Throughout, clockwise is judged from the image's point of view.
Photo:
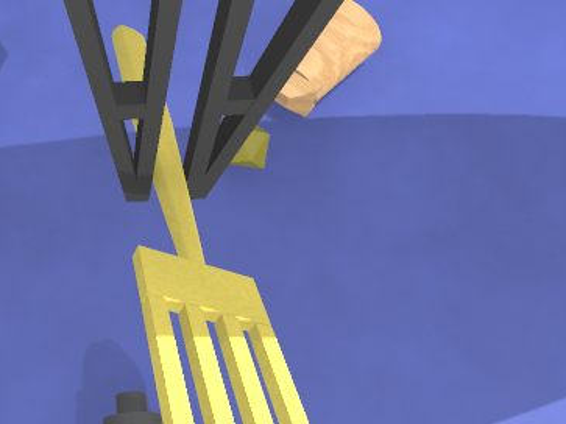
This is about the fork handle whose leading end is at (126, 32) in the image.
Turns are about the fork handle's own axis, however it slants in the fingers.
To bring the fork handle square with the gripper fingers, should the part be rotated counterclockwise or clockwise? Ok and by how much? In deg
22 deg counterclockwise
